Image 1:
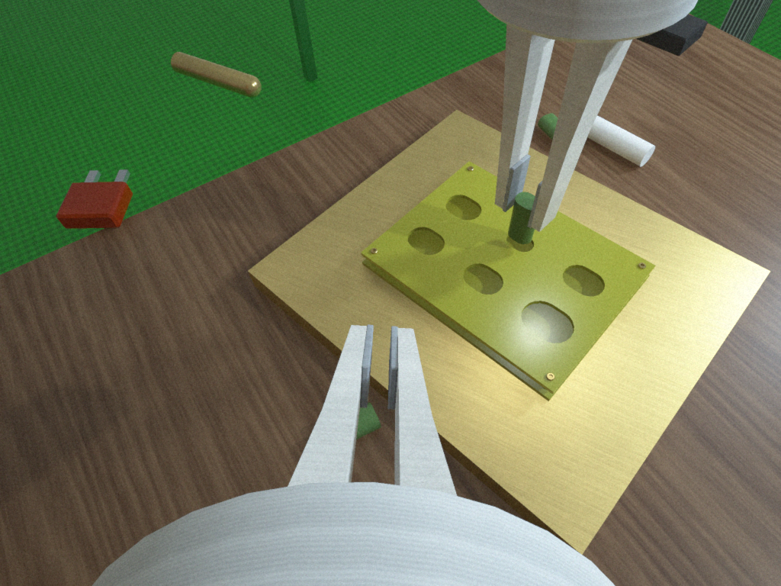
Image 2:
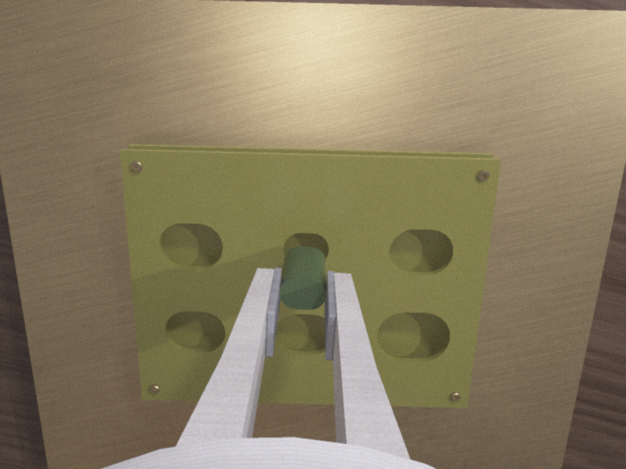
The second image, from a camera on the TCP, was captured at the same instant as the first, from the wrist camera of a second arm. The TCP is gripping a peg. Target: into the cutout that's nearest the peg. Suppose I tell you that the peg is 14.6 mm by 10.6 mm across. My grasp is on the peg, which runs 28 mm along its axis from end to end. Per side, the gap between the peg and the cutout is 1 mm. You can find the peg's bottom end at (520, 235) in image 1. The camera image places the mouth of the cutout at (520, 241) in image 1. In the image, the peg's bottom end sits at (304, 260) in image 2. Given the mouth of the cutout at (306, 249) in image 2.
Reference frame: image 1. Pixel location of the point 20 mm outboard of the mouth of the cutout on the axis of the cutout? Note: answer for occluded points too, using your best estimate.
(525, 218)
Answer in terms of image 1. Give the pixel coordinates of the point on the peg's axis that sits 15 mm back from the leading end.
(524, 217)
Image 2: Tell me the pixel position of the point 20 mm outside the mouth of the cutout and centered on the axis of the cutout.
(304, 270)
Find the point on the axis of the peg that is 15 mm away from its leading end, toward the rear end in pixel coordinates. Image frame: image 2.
(303, 277)
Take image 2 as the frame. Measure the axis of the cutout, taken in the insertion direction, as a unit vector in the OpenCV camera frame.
[0.01, -0.33, 0.94]
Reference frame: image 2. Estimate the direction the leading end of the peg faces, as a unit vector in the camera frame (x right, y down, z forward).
[0.01, -0.33, 0.94]
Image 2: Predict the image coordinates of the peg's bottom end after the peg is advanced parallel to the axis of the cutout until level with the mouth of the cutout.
(305, 253)
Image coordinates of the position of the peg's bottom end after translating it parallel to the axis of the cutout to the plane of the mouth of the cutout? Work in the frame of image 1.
(518, 243)
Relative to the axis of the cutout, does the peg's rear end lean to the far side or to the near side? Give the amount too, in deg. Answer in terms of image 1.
0°
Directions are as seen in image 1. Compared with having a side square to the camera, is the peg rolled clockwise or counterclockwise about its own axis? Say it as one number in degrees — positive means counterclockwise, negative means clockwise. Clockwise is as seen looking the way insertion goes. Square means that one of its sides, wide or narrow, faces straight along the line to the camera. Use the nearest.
-27
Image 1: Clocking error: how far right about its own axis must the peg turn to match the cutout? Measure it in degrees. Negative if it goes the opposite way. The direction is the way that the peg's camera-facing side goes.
+2
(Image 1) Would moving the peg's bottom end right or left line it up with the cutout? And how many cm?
right, 0.1 cm
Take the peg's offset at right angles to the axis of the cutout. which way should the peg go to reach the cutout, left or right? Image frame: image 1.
right
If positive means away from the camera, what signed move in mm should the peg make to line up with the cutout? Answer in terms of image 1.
+1 mm
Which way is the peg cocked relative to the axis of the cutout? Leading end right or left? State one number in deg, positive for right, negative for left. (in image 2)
0
